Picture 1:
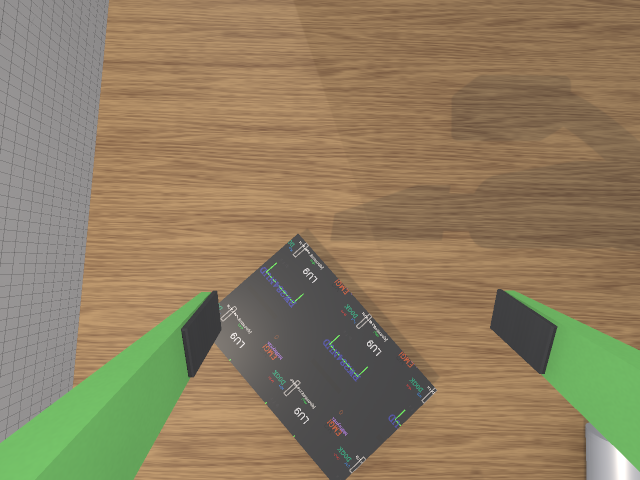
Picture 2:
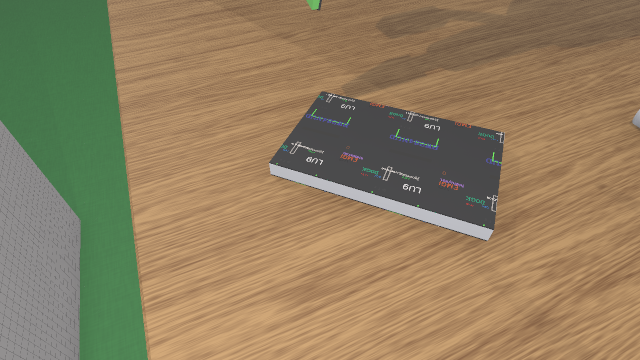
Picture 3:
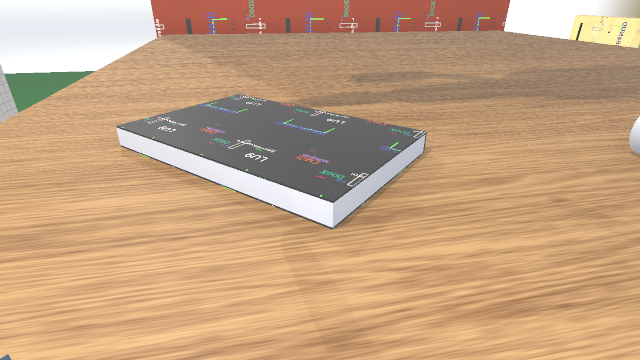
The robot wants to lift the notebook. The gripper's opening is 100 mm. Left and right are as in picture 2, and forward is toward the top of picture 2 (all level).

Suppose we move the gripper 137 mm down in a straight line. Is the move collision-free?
No
